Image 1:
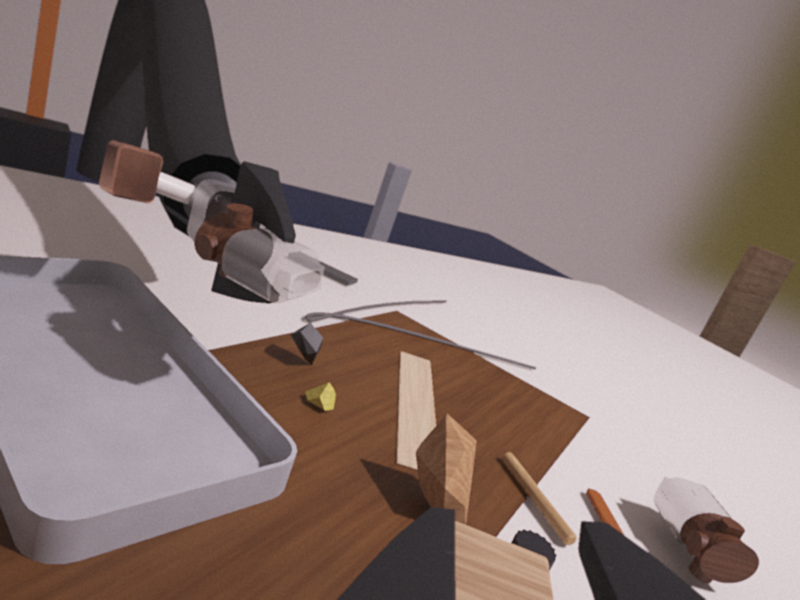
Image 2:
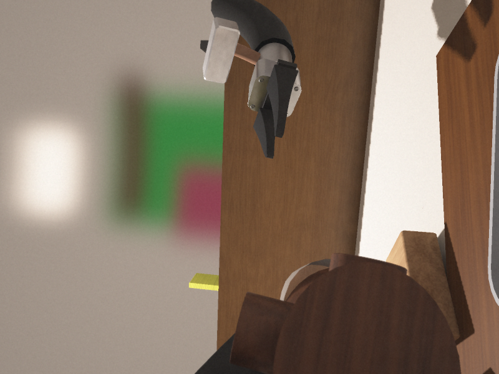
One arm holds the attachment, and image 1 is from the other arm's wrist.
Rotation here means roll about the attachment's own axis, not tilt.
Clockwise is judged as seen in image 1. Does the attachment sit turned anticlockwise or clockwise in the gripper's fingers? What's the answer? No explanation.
anticlockwise
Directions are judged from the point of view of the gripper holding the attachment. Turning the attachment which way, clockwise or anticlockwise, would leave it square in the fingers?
anticlockwise
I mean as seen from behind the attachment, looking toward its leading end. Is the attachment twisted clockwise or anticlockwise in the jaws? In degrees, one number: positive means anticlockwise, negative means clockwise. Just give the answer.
-9
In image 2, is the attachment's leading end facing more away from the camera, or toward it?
away
